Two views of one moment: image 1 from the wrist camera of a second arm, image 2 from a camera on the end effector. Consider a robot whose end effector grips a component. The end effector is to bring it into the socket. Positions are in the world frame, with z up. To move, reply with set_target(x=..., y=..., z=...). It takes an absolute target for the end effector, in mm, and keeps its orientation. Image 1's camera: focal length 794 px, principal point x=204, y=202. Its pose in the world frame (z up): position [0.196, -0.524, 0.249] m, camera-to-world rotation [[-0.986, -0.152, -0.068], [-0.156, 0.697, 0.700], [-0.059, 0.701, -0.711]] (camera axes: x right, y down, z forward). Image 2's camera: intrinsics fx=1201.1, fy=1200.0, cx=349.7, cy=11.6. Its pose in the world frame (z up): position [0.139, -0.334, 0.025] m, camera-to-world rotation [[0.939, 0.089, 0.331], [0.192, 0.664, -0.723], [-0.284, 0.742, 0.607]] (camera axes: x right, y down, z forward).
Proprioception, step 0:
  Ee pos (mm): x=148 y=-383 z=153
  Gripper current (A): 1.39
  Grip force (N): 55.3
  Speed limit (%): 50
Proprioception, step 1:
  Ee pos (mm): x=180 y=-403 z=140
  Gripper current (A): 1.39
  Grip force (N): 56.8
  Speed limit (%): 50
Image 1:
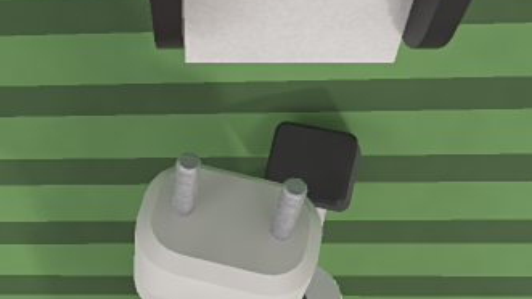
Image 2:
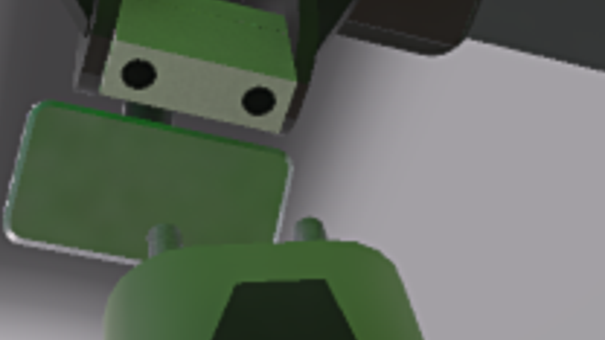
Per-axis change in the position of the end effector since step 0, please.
x=32 y=-20 z=-13
